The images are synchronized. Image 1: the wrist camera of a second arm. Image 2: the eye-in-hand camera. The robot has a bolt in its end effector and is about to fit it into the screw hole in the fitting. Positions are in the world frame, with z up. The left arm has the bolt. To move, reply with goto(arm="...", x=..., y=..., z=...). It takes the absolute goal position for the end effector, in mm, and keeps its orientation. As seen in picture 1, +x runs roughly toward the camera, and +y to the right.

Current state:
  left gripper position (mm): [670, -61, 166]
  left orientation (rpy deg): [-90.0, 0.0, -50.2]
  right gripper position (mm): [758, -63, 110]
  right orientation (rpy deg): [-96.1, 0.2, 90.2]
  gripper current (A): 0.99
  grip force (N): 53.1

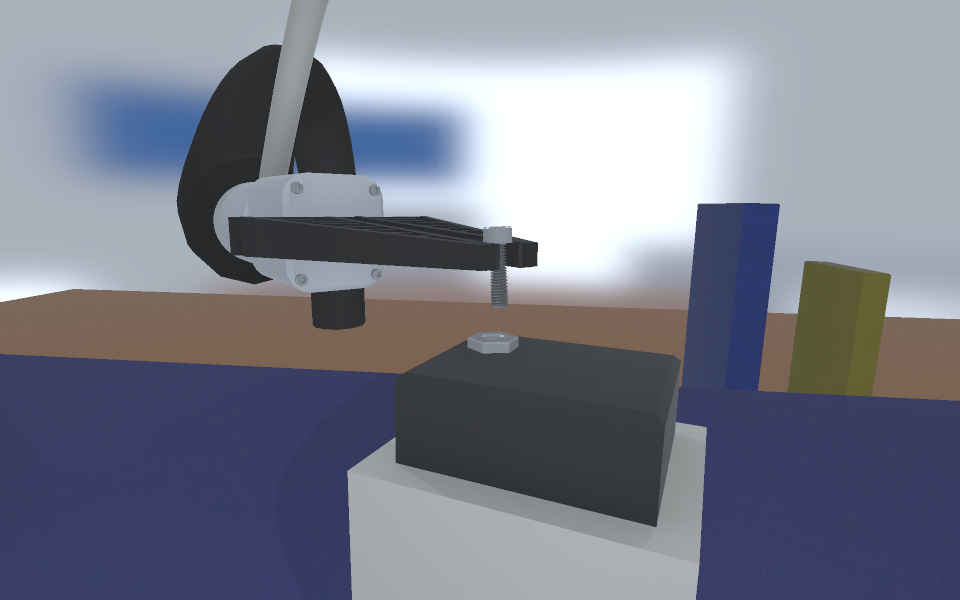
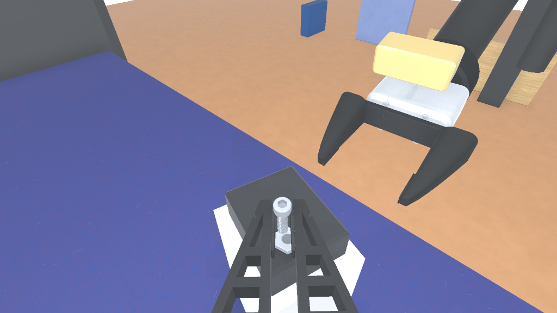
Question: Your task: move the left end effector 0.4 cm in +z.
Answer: goto(arm="left", x=670, y=-61, z=170)

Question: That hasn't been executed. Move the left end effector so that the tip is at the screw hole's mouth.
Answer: goto(arm="left", x=672, y=-63, z=158)
